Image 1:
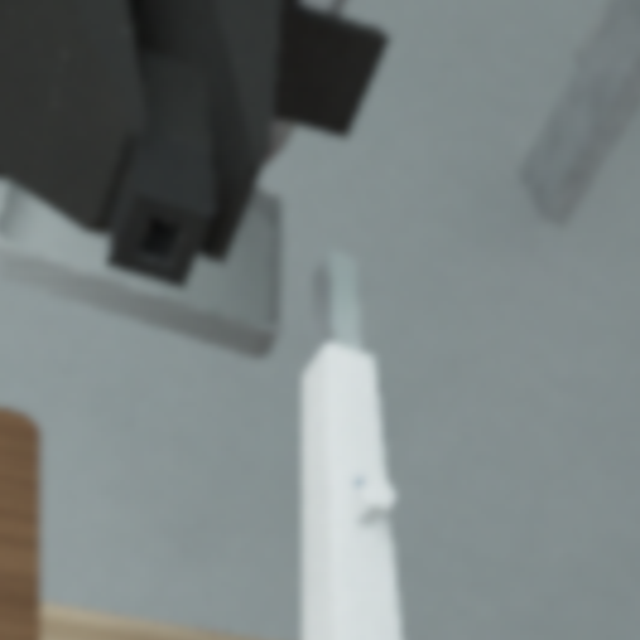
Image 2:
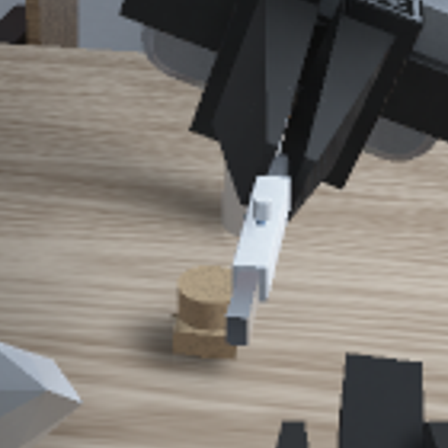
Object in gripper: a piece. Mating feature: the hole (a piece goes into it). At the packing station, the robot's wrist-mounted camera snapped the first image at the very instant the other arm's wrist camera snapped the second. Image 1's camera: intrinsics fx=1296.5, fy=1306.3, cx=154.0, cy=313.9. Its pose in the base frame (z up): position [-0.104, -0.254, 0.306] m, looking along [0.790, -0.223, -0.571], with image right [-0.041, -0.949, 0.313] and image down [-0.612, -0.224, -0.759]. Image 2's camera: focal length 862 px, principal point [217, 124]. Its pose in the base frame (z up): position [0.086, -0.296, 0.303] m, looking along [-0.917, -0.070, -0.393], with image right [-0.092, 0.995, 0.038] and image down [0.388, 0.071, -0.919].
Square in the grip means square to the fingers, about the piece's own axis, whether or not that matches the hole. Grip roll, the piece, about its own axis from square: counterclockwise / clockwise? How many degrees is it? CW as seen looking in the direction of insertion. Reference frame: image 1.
Unclear from this view: probably between 45° clockwise and 17° clockwise. I'd look again from closer, or from another side.
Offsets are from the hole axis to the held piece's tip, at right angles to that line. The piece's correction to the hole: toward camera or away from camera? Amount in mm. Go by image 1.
Toward camera, 3.9 mm.
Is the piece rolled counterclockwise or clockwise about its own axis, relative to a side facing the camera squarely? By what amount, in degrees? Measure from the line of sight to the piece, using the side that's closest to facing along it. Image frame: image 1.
Can't tell exactly from this view: probably between 37° clockwise and 3° clockwise. I'd look again from closer, or from another side.
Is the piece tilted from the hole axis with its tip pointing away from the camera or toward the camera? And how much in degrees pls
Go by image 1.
Toward, 13°
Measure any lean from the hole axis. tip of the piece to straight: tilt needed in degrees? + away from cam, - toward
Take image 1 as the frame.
+13°
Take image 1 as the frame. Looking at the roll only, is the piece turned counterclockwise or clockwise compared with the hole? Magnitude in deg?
Unclear from this view: somewhere between 26° clockwise and 3° counterclockwise. A closer look or another angle would help.
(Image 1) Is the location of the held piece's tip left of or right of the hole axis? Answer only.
Right
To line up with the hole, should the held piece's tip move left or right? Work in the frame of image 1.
Left
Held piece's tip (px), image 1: [333, 265]
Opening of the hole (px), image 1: [160, 241]
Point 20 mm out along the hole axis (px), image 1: [158, 353]
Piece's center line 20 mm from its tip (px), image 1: [340, 419]
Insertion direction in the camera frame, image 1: [0.01, -0.54, 0.84]
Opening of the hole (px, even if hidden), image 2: [379, 386]
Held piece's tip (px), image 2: [237, 331]
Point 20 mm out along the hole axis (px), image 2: [380, 281]
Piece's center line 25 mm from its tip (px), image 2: [257, 252]
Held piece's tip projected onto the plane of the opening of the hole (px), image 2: [235, 340]
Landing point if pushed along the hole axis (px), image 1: [331, 256]
